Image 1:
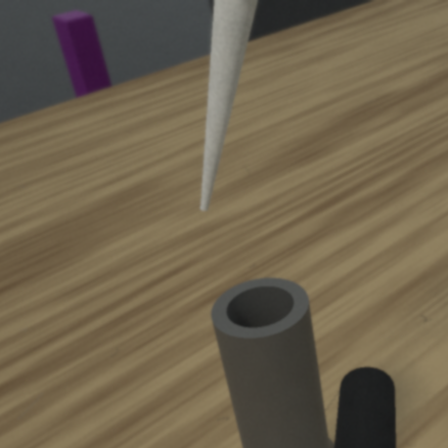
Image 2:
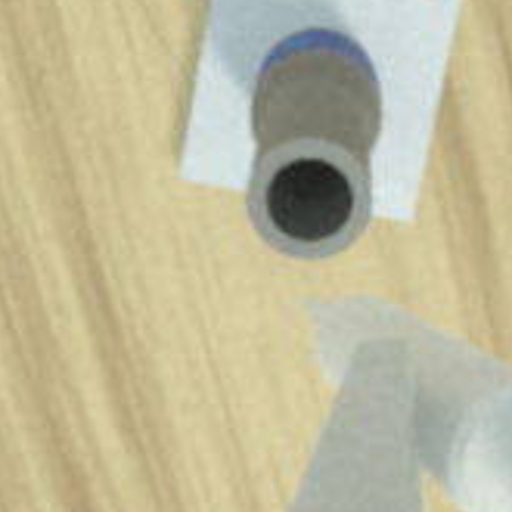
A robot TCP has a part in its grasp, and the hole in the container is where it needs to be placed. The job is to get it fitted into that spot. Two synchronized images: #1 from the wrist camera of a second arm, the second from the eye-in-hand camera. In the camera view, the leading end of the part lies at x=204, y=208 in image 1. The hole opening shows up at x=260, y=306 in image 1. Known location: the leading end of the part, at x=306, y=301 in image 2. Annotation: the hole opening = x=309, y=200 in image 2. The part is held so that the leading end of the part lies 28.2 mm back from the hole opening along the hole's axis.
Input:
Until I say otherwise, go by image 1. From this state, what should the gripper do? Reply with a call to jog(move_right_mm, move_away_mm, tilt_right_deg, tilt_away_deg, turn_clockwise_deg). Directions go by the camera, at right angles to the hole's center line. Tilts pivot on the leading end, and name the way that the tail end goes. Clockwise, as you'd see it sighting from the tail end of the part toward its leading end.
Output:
jog(7.2, 2.3, -17, 5, 0)
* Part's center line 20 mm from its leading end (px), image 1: x=218, y=118
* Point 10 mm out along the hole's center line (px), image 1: x=253, y=269
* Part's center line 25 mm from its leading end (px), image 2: x=332, y=321
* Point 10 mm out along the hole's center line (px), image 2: x=308, y=218
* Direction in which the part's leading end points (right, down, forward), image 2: [-0.17, 0.00, 0.99]
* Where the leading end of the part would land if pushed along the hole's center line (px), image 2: x=310, y=241
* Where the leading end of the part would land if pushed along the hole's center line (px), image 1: x=229, y=319
